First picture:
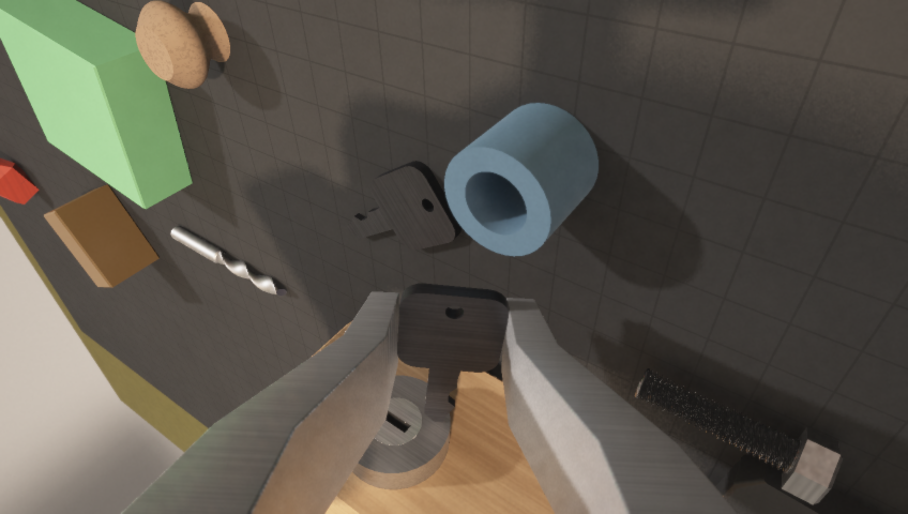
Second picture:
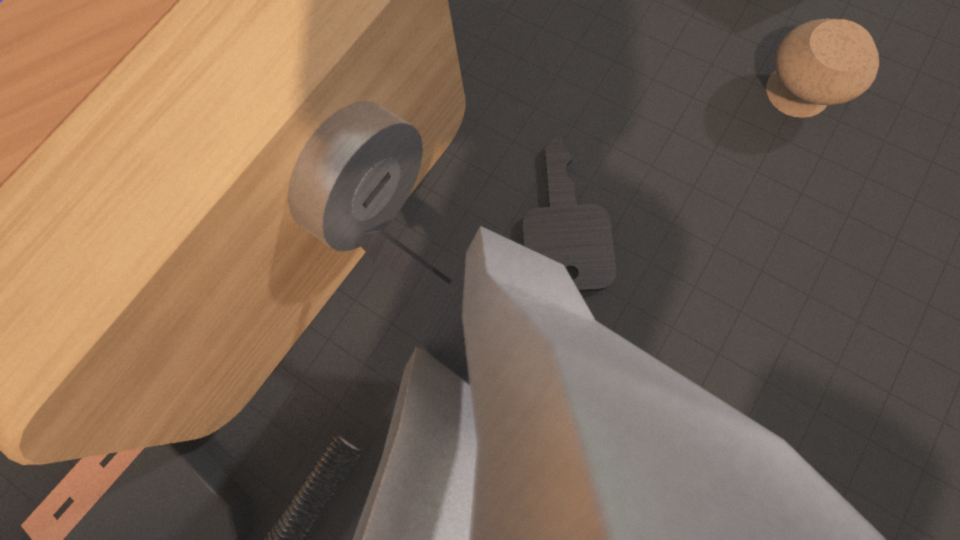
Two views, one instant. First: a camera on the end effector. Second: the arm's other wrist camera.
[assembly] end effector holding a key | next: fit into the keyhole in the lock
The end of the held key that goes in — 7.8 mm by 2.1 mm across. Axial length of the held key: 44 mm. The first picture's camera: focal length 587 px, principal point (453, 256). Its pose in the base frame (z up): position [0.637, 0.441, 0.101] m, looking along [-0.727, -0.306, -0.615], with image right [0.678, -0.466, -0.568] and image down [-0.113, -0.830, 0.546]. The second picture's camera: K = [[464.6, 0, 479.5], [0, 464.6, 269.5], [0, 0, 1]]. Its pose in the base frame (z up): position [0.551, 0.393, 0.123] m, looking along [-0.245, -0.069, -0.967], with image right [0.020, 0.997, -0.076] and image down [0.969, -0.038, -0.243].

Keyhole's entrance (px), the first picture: (395, 420)
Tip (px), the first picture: (438, 418)
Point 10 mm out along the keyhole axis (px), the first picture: (393, 398)
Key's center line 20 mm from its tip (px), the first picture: (446, 367)
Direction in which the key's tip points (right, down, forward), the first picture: [-0.10, 0.77, 0.62]
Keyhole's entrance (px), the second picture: (377, 190)
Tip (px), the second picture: (361, 237)
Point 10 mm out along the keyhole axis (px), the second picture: (417, 217)
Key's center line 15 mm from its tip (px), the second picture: (419, 280)
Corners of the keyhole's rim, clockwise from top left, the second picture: (388, 171), (391, 176), (365, 209), (361, 204)
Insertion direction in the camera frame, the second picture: [-0.81, -0.55, 0.20]
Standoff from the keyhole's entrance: 0 mm
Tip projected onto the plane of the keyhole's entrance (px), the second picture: (360, 236)
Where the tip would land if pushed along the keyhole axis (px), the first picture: (438, 419)
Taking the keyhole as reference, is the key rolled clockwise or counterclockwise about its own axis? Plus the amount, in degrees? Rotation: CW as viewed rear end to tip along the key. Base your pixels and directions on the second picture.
33 degrees counterclockwise
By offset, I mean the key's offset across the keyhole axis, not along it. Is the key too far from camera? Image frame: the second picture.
Yes
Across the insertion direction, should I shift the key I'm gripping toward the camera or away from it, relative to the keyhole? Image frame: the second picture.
I should shift it toward the camera.
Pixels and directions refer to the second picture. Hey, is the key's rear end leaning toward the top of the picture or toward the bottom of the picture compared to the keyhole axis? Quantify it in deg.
2 degrees down
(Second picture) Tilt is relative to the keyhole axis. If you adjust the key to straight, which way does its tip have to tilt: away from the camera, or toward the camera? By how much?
Away from the camera, 5 degrees
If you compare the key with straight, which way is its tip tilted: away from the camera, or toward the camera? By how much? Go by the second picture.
Toward the camera, 5 degrees
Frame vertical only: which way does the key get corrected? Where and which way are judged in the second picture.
Toward the top
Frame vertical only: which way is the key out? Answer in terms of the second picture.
Toward the bottom
